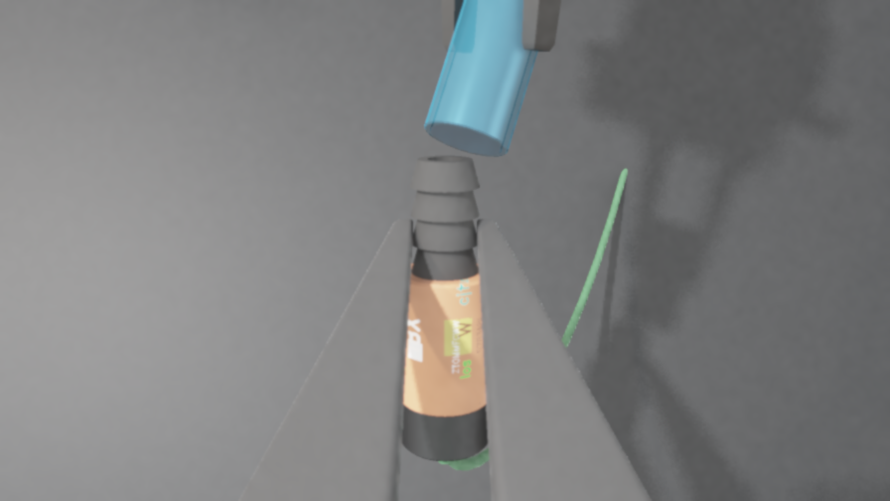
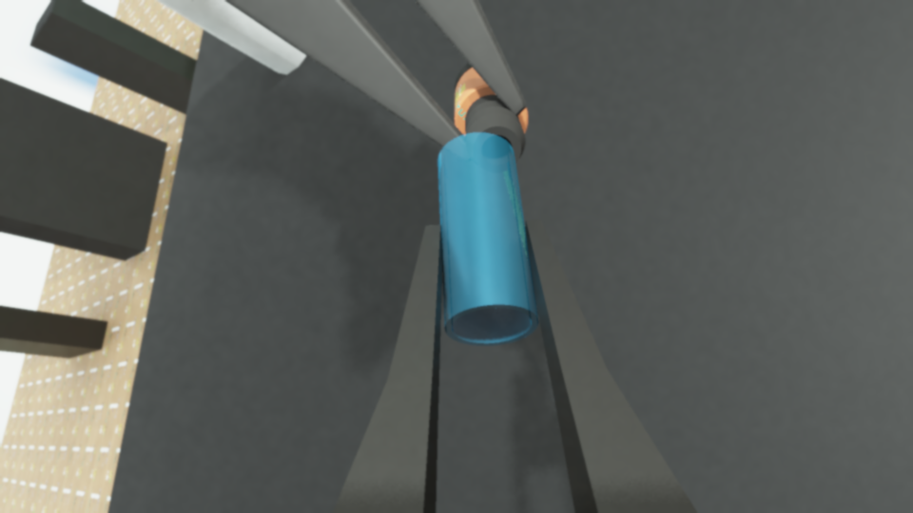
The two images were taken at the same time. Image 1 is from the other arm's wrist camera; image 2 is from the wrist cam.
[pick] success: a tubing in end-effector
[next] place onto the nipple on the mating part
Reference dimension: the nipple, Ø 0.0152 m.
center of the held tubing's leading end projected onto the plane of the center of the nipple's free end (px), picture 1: [465, 160]

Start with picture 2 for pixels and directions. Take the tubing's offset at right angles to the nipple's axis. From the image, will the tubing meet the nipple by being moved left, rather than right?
No

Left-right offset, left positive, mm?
5.3 mm
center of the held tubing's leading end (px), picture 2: [476, 159]
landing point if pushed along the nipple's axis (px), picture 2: [475, 153]
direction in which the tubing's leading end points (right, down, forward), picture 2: [-0.05, -0.84, 0.54]
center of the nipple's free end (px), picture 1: [444, 158]
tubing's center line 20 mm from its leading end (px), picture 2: [482, 227]
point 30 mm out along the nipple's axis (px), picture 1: [444, 12]
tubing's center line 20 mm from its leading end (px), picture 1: [492, 53]
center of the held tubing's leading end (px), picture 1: [465, 140]
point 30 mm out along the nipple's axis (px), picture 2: [506, 199]

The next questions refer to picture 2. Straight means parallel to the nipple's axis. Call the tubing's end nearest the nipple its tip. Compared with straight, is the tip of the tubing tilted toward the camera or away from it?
The tip is tilted 28° toward the camera.

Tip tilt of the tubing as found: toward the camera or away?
As found, the tip is tilted 28° toward the camera.
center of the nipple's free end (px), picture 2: [497, 150]
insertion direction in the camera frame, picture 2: [0.00, -0.49, 0.87]
